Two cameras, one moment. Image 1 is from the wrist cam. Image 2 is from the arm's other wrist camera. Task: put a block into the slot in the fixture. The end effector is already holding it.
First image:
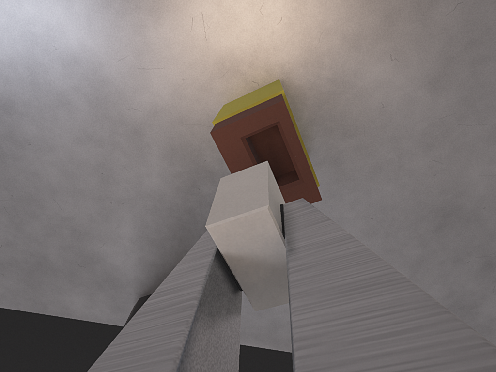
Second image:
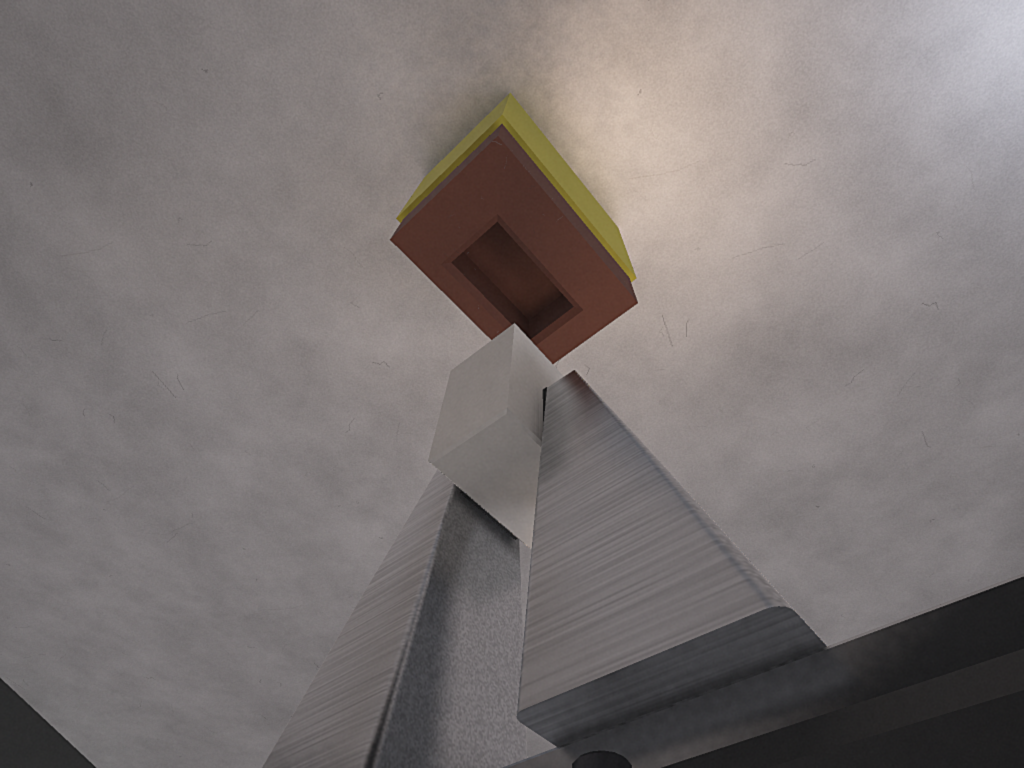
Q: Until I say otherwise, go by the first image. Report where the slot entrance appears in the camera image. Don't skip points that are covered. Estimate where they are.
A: (273, 160)

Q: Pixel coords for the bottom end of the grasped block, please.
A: (261, 208)

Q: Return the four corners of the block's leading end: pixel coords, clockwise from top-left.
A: (222, 178), (266, 162), (297, 235), (257, 247)

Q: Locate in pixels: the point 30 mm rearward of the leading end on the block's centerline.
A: (261, 263)

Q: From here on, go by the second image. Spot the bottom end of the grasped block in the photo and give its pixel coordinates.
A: (534, 399)

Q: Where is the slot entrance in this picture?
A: (513, 287)

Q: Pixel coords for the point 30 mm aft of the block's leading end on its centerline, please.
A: (532, 494)

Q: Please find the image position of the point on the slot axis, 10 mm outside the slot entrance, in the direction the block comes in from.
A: (512, 301)

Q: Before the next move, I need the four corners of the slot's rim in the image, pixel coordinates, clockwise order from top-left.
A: (450, 264), (496, 223), (574, 309), (528, 344)

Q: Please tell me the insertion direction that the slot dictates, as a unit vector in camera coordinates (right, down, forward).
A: [0.04, -0.54, 0.84]

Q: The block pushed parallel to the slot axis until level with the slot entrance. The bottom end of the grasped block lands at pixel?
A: (535, 293)

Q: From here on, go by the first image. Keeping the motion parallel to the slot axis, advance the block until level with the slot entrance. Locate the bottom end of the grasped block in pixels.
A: (262, 154)

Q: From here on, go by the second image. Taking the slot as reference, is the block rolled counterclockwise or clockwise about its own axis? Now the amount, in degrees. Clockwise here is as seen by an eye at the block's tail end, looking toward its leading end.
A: clockwise, 1.3 deg

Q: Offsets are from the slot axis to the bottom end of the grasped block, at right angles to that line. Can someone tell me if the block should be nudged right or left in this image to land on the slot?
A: It should be nudged left.

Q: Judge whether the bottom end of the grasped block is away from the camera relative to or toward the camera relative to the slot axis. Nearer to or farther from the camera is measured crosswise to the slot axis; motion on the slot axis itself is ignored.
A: away
